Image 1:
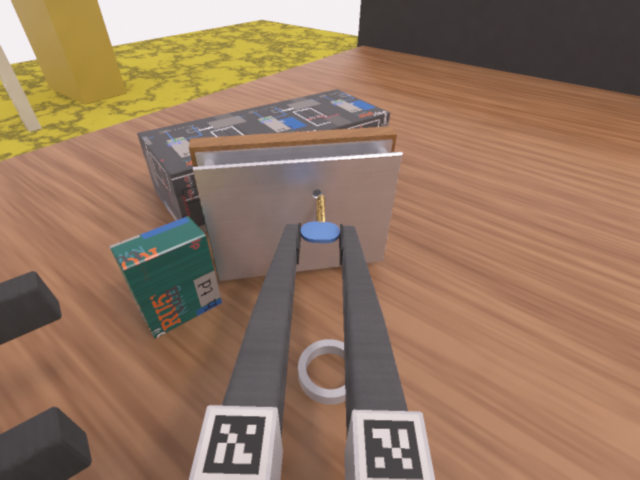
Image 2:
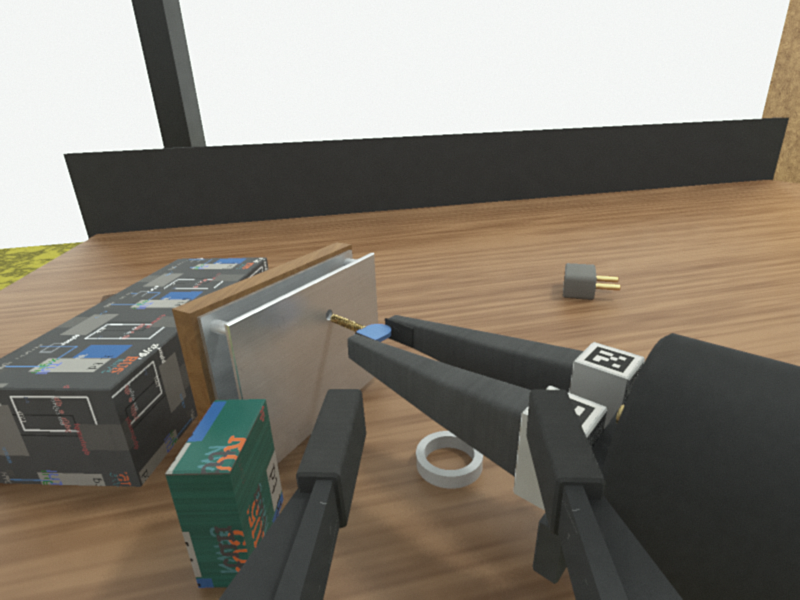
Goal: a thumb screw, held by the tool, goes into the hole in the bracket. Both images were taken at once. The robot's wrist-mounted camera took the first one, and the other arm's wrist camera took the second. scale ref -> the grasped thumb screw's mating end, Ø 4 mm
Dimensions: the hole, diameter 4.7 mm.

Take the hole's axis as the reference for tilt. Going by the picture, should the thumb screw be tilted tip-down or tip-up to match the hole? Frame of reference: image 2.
tip-down
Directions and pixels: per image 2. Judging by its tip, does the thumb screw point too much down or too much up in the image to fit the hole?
up
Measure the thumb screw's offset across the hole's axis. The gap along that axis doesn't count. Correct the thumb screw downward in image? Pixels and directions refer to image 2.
No
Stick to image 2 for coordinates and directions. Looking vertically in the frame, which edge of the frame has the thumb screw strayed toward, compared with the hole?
The bottom edge
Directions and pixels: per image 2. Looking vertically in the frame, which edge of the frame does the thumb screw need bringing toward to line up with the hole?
The top edge
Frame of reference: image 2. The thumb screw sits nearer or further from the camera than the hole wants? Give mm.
Further, 3.0 mm.
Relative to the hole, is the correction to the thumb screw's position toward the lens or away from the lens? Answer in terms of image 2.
Toward the lens
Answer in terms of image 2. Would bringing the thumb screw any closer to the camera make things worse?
No
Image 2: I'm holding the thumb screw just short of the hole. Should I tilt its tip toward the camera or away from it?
Toward the camera.
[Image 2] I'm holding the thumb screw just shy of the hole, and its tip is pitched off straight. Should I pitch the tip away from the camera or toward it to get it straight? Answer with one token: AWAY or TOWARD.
TOWARD
